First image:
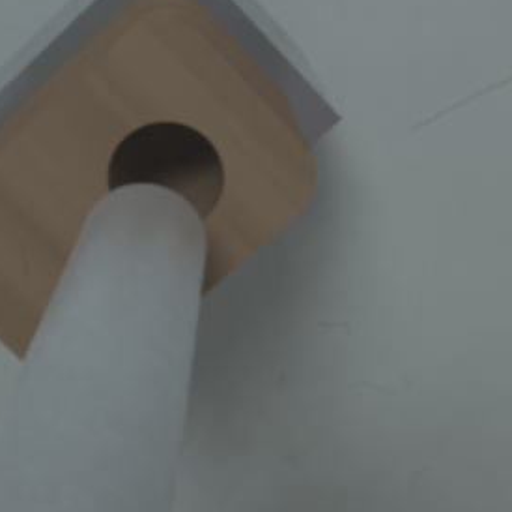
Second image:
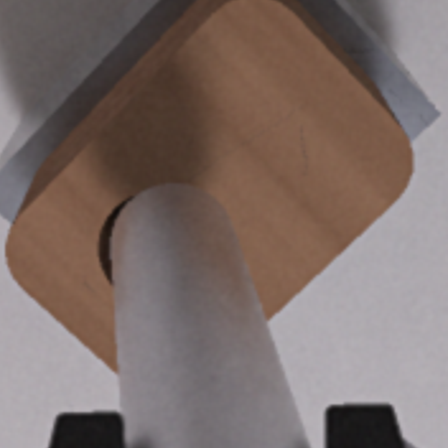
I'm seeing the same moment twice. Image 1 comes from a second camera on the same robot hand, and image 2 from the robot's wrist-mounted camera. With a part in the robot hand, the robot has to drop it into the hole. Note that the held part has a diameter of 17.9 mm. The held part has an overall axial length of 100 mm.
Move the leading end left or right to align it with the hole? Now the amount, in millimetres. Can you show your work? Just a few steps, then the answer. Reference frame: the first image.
Leading end at [145, 239], hole at [165, 178]
Gap along the axis ≈ 13.6 mm
Pushed straight in, it lands at [147, 208]
Its miss has a component of 17.3 px left
Scale that way ≈ 6.39 px/mm
Offset = 17.3 / 6.39 = 2.7 mm
Answer: 2.7 mm right
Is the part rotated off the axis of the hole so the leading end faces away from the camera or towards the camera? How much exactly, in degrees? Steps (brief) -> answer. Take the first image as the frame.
Leading end at [145, 239]
50 mm back along its center line: [96, 414]
If it were straight, that would be at [134, 418]
The difference has a component of 1.5 px towards the camera
At about 8.77 px/mm, that's 1.5 / 8.77 = 0.2 mm
Its rear end leans asin(0.2 / 50) = 0° that way
Answer: 0 degrees
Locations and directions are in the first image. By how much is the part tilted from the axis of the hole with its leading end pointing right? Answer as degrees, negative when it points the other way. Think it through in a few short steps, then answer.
Leading end at [145, 239]
50 mm back along its center line: [96, 414]
If it were straight, that would be at [134, 418]
The difference has a component of 38.1 px left
At about 9.86 px/mm, that's 38.1 / 9.86 = 3.9 mm
Its rear end leans asin(3.9 / 50) = 4° that way, so its leading end points right
Answer: 4
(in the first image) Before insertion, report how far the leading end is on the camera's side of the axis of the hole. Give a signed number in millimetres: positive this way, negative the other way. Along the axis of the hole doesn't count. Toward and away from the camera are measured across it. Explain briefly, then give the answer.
The first image: leading end at [145, 239], hole at [165, 178]
The second image: leading end at [172, 242], hole at [157, 249]
Let g be the gap along the axis, d the offset away from the first image's camera, and s the offset to the right in the first image
s ≈ -2.7 mm
In the first image it looks 8.9 mm out along the axis: 0.31 g + 0.95 d + 0.02 s = 8.9
In the second image it looks -1.3 mm out along the axis: 0.28 g - 0.95 d + 0.11 s = -1.3
Solving: g = 13.5 mm, d = 5.0 mm
Answer: -5.0
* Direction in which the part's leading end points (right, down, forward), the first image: [0.08, -0.29, 0.95]
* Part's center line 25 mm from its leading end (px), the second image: [183, 297]
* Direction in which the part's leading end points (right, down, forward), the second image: [-0.06, -0.42, 0.91]
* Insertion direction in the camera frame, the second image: [0.01, -0.42, 0.91]
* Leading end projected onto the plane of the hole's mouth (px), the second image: [174, 217]
